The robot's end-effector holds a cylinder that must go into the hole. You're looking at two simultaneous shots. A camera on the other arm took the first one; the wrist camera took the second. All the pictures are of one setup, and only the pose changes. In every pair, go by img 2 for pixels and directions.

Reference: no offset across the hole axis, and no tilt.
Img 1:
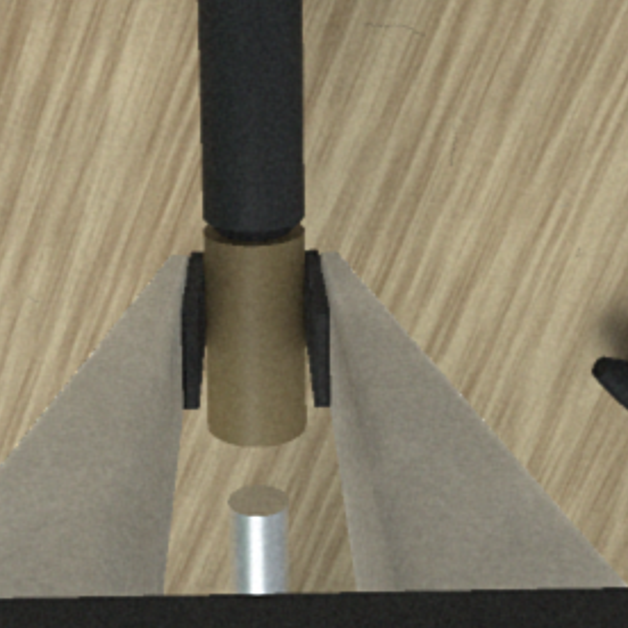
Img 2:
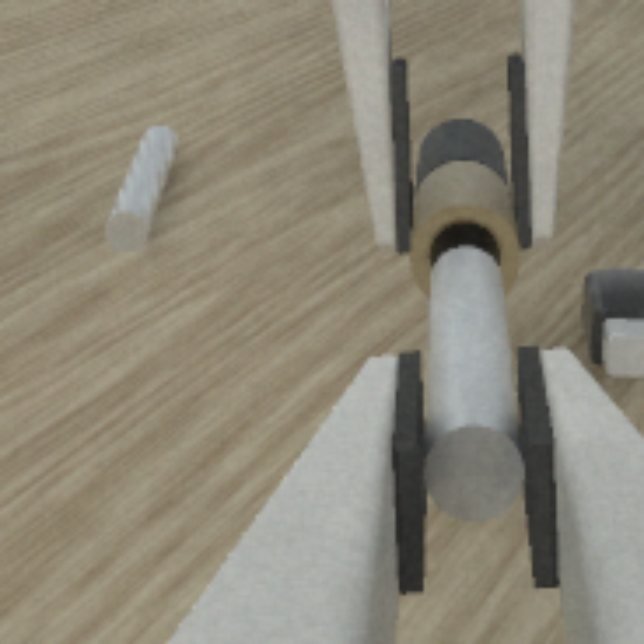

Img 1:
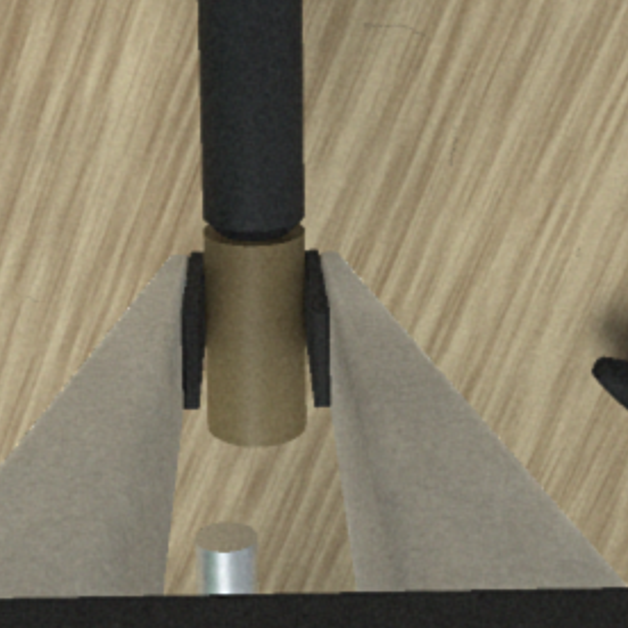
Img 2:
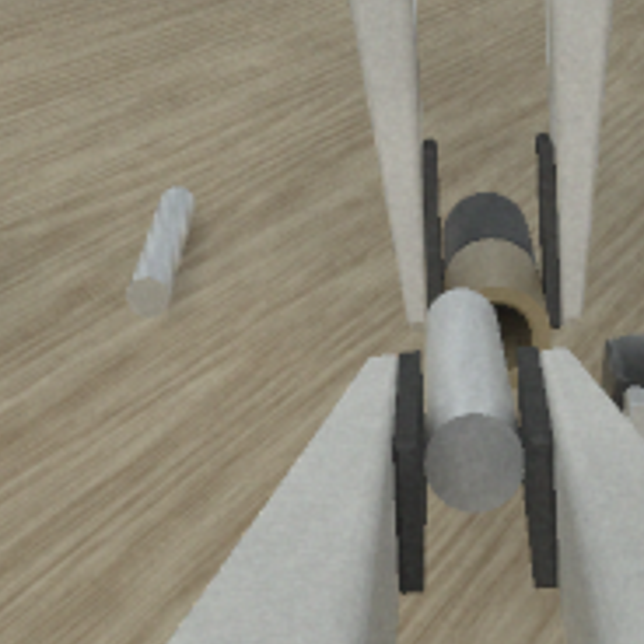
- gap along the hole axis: 12.4 mm

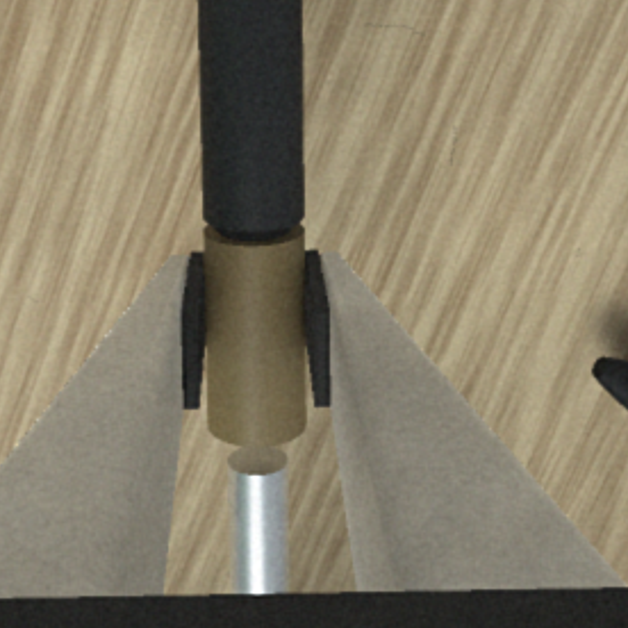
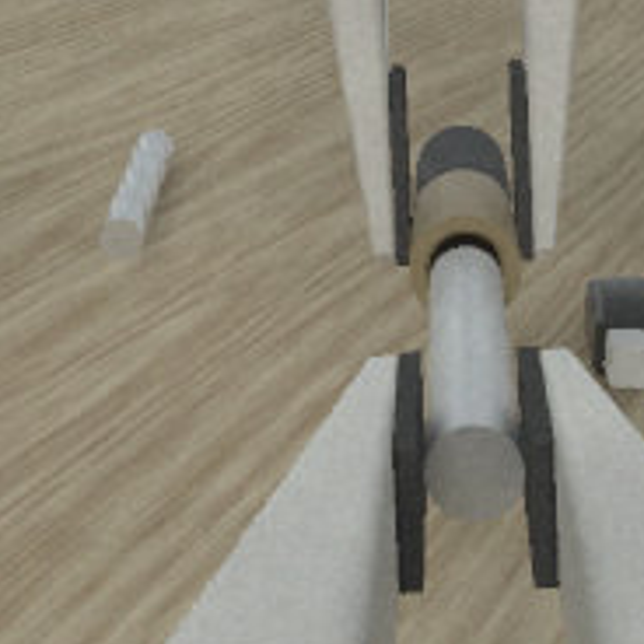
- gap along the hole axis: 5.0 mm

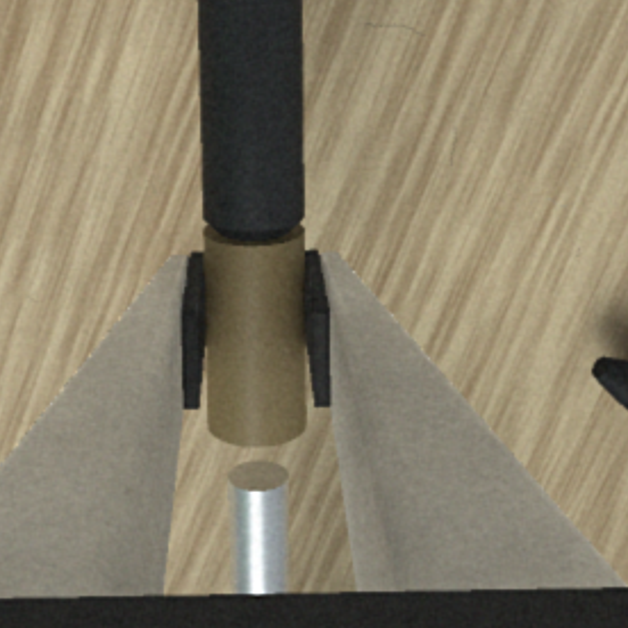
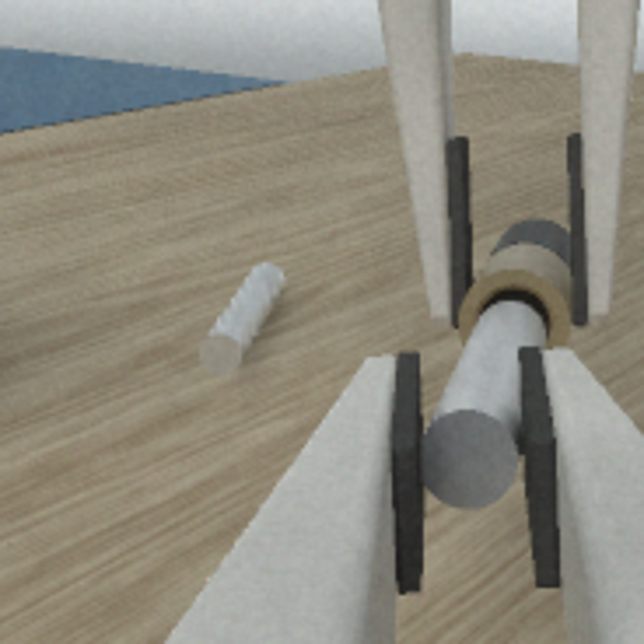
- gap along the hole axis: 7.2 mm
